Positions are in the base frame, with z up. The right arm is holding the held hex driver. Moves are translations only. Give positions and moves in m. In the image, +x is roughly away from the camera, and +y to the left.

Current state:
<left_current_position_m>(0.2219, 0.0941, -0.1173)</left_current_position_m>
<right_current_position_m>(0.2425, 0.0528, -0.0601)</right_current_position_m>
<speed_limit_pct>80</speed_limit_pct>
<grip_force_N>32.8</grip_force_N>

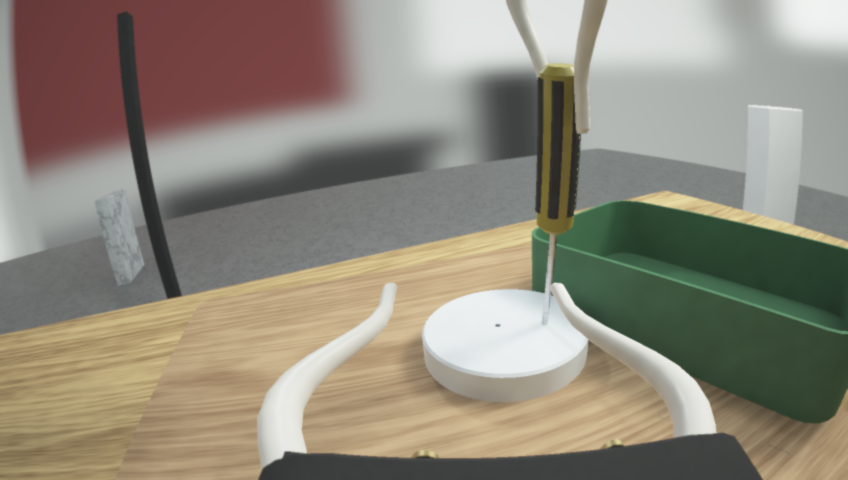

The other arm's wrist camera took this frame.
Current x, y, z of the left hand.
(0.2219, 0.0941, -0.1173)
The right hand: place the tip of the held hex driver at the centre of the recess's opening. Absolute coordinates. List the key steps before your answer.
Now at (0.2425, 0.0528, -0.0601)
Move by (0.0024, 0.0258, -0.0005)
x: 0.2425 + 0.0024 = 0.2449
y: 0.0528 + 0.0258 = 0.0786
z: -0.0601 - 0.0005 = -0.0606
Answer: (0.2449, 0.0786, -0.0606)
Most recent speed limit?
80%
